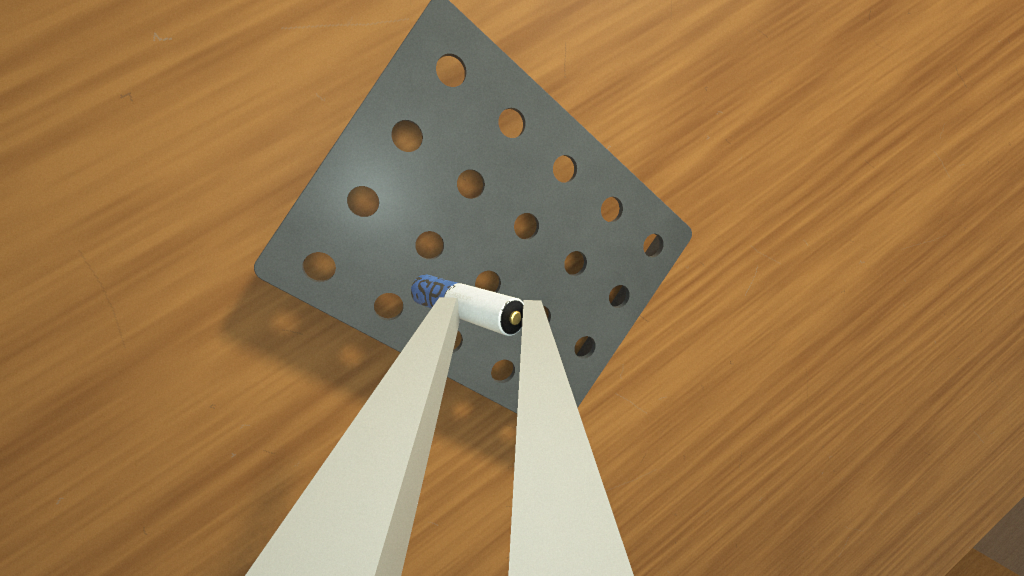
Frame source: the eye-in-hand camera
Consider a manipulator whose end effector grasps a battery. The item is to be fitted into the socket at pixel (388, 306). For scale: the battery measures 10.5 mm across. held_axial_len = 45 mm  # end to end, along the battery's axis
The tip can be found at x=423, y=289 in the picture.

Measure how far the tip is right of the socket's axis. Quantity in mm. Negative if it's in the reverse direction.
10.6
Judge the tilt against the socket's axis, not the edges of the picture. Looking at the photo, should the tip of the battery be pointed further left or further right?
It should be pointed further right.
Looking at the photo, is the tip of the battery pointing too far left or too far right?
It's pointing too far left.
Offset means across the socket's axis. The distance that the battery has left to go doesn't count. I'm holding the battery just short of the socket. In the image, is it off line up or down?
up
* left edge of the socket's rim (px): x=373, y=307
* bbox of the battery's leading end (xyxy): [410, 274, 436, 303]
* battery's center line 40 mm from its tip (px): x=503, y=314
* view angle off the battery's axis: 34°
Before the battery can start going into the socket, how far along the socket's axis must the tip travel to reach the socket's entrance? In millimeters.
Can't tell exactly when looking along the axis: about 41 to 62 mm. A side view would settle it.
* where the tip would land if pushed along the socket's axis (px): x=410, y=265
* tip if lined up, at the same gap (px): x=395, y=344
